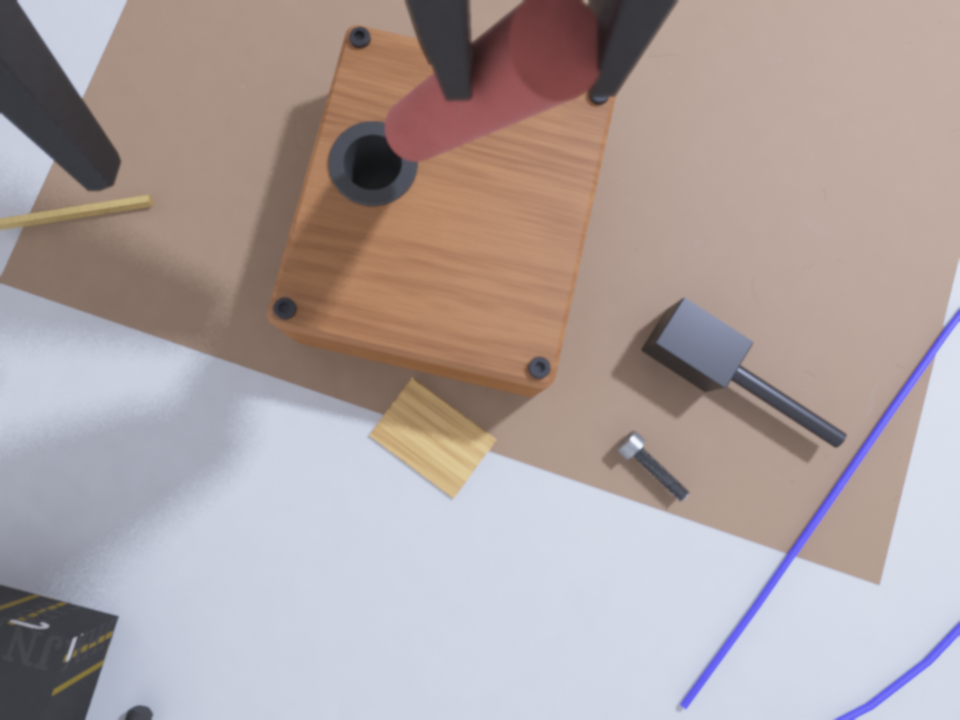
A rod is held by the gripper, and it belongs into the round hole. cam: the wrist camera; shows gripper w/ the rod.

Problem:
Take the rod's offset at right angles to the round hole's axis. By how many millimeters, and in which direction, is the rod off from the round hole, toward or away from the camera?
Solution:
3 mm toward the camera
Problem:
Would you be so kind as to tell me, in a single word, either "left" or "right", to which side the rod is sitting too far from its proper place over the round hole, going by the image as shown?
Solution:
right
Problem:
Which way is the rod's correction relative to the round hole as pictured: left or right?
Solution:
Left
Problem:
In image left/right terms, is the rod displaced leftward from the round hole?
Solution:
No
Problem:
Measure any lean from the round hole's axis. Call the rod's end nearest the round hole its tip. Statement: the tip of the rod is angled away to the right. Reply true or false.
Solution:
false
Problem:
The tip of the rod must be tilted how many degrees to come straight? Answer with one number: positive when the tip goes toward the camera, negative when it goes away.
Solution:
+20.4°
